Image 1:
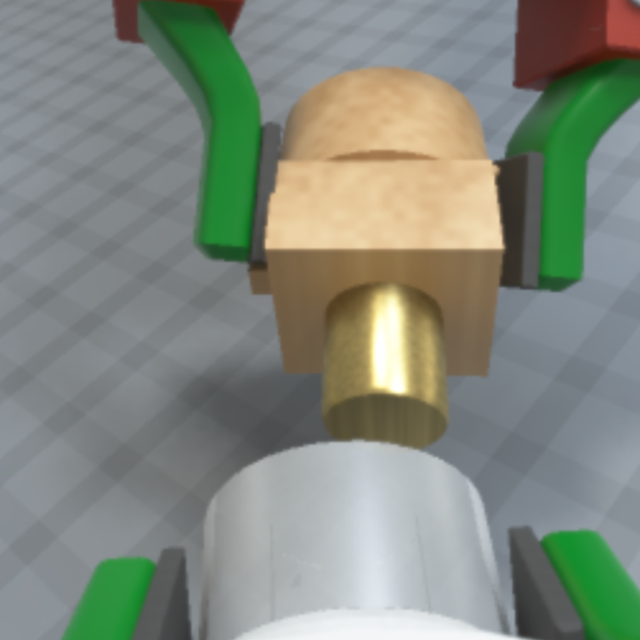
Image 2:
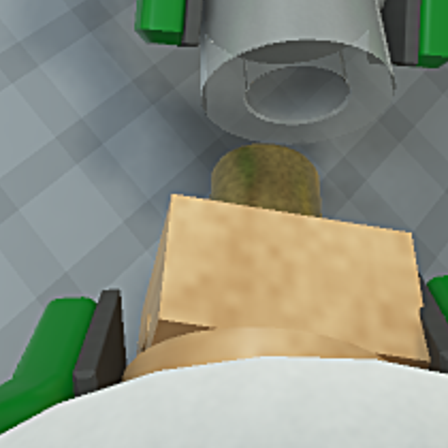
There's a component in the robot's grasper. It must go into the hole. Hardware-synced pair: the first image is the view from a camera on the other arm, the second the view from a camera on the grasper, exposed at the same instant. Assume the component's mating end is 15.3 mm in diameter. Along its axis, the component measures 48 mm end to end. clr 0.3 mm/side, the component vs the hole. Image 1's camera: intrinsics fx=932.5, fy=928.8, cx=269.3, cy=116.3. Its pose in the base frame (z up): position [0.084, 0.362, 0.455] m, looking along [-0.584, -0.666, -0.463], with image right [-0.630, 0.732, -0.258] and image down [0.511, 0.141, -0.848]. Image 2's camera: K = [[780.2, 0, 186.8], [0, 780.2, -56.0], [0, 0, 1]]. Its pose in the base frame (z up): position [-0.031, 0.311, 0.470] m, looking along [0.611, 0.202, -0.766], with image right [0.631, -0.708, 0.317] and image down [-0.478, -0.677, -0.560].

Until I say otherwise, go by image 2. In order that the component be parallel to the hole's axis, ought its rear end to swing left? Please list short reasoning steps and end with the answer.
Tip at (265, 175)
20 mm back along its center line: (265, 312)
If it were straight, that would be at (276, 323)
The difference has a component of 9.2 px left
At about 8.04 px/mm, that's 9.2 / 8.04 = 1.1 mm
Its rear end leans asin(1.1 / 20) = 3° that way, so its tip points right
=> no

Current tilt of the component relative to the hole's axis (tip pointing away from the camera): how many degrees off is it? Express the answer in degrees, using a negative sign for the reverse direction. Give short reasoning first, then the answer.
If it were straight, the component would be seen about 64° from end-on
It's seen about 54° from end-on
Its rear end leans 64 - 54 = 10° toward the camera, so its tip points away from the camera
=> 10

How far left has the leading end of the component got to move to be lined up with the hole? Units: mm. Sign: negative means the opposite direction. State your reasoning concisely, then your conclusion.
Tip at (265, 175), hole at (297, 96)
Gap along the axis ≈ 13.1 mm
Pushed straight in, it lands at (259, 96)
Its miss has a component of 37.9 px left
Scale that way ≈ 6.48 px/mm
Offset = 37.9 / 6.48 = 5.8 mm
=> -5.8
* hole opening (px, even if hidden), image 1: (344, 526)
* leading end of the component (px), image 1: (384, 424)
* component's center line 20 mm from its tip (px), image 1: (383, 286)
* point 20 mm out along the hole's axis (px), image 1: (331, 376)
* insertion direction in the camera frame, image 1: [0.01, 0.58, -0.82]
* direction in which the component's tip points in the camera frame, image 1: [-0.08, 0.69, -0.72]
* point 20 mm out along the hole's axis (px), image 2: (311, 222)
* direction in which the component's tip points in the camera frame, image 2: [0.08, -0.61, 0.79]
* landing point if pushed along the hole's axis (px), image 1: (398, 527)

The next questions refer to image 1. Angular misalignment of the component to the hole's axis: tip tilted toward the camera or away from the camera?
away

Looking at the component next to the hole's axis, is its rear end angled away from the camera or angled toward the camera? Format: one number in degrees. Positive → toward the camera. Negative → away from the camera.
8
